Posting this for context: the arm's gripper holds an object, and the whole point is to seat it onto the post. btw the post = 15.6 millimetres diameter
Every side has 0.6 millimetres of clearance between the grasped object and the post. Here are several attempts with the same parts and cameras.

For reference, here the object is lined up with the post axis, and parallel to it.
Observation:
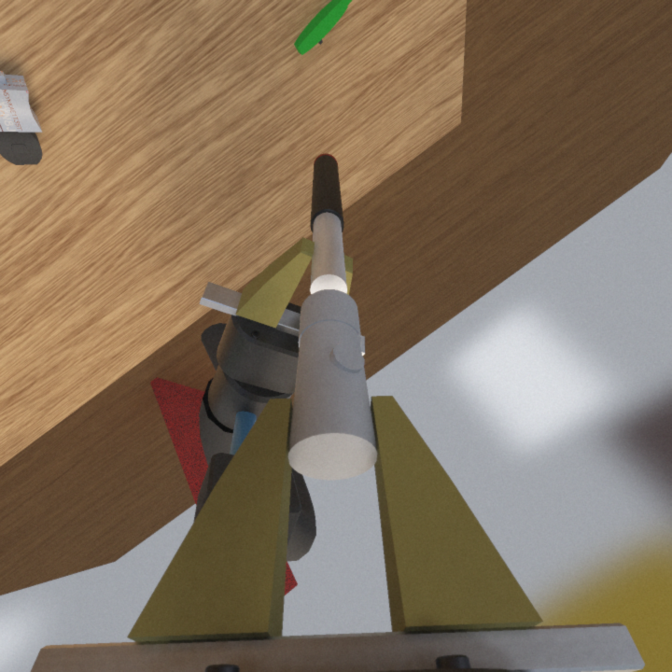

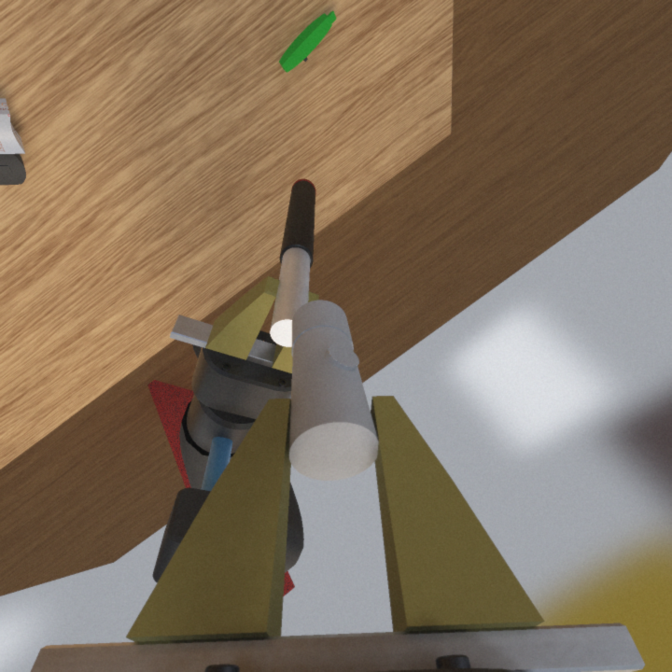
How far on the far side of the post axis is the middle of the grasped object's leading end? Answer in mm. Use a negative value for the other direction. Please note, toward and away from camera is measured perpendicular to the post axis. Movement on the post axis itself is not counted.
-11.3
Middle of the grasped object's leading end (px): (319, 324)
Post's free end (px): (288, 333)
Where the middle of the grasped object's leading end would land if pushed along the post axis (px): (319, 315)
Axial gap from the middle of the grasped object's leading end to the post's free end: 5.9 mm

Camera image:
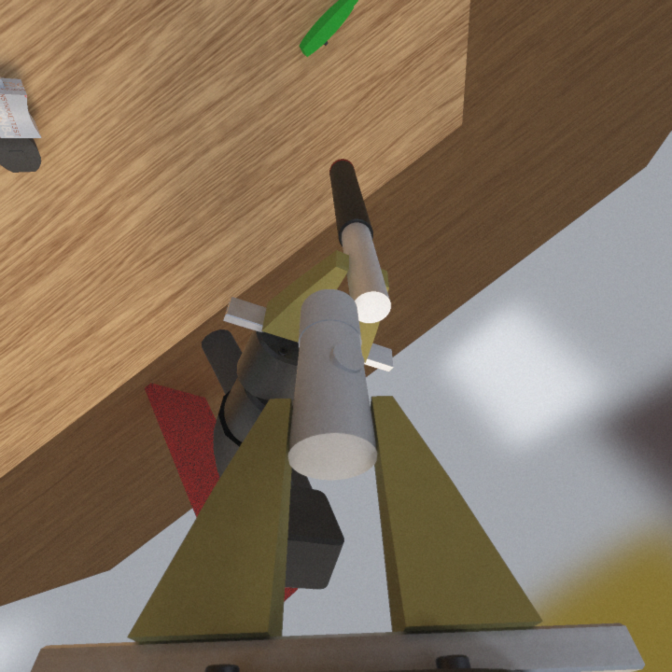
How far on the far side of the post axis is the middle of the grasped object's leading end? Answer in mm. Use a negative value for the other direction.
-2.6
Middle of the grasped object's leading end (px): (329, 312)
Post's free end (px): (371, 307)
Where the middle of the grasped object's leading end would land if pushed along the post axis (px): (329, 308)
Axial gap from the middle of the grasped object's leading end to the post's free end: 2.3 mm

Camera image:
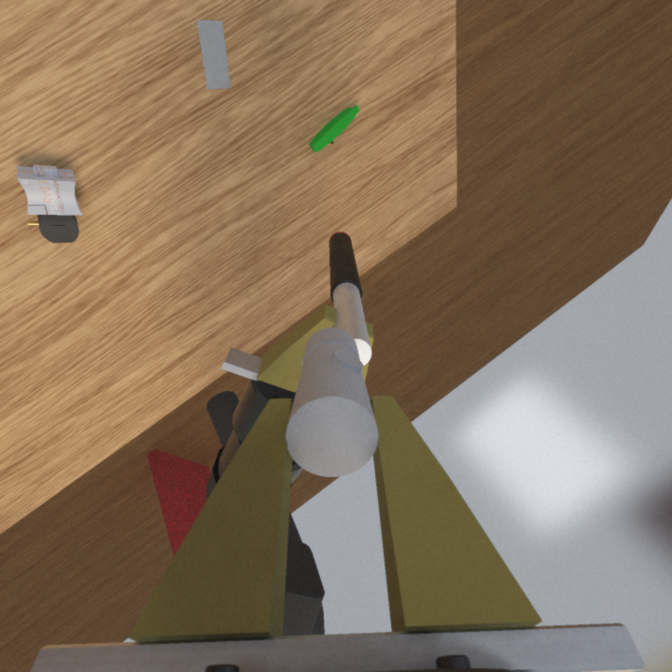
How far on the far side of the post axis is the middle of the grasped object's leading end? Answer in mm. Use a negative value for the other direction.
-4.0
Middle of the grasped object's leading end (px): (331, 352)
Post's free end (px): (353, 353)
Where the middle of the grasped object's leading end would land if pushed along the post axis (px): (331, 347)
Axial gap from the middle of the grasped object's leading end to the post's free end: 4.1 mm

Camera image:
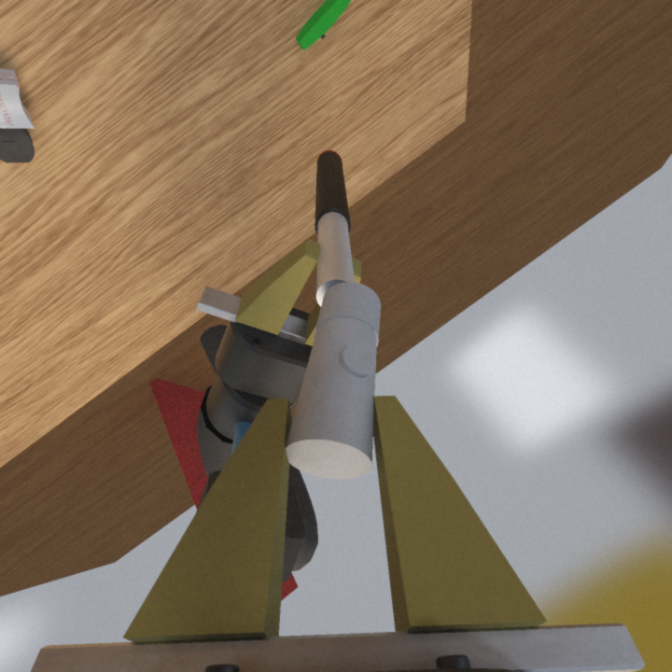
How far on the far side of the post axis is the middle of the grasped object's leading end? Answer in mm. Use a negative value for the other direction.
+1.4
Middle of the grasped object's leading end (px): (351, 304)
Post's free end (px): (336, 296)
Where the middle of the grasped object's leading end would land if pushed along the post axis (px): (350, 298)
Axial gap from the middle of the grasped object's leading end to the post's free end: 4.1 mm

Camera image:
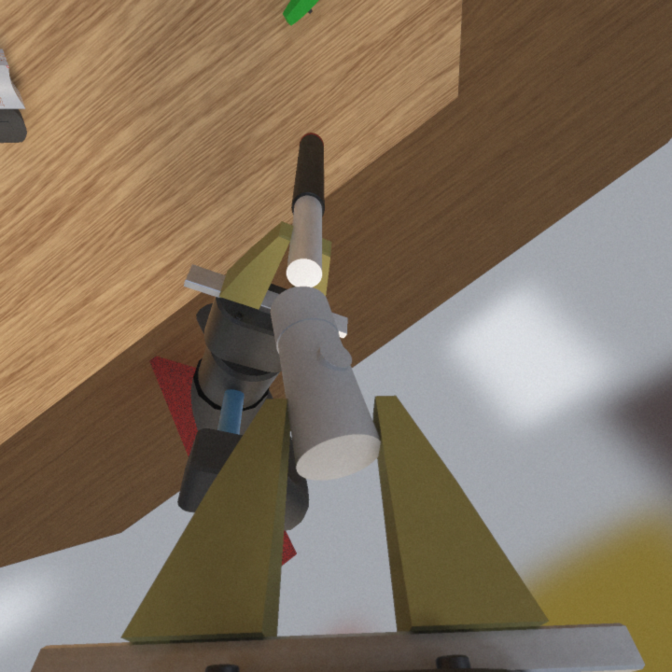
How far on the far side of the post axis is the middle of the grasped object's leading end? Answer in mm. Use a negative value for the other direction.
-1.9
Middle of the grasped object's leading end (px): (299, 309)
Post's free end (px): (304, 274)
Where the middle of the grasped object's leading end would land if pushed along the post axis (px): (302, 270)
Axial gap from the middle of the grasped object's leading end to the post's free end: 26.2 mm

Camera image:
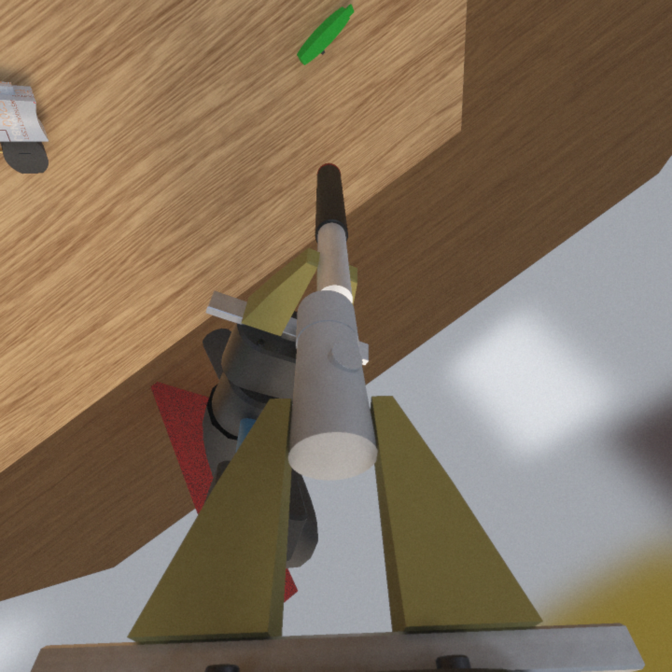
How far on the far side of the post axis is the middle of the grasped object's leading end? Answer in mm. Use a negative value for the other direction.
-4.1
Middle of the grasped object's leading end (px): (326, 313)
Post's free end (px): (334, 300)
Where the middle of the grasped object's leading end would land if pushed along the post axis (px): (325, 292)
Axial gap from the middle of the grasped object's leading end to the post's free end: 14.5 mm

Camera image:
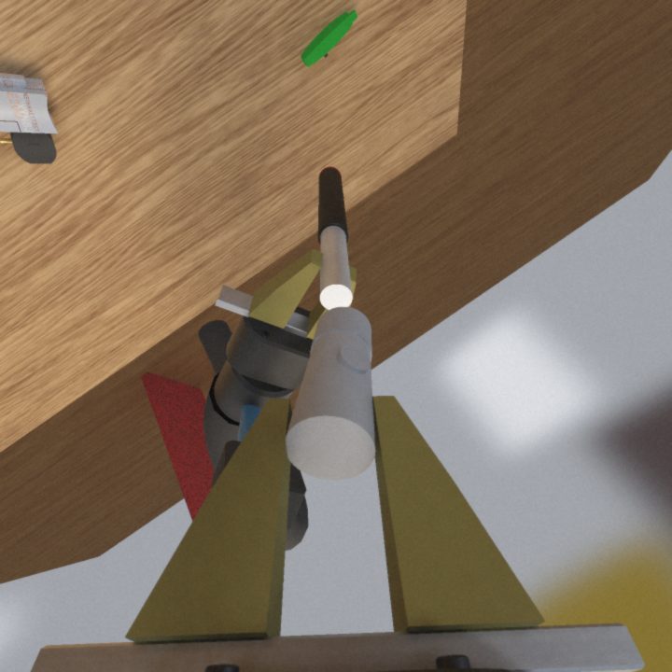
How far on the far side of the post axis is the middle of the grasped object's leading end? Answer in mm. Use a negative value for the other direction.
-5.6
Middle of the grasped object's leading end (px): (343, 330)
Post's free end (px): (336, 298)
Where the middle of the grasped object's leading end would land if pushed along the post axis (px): (340, 288)
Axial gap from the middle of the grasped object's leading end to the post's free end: 30.9 mm
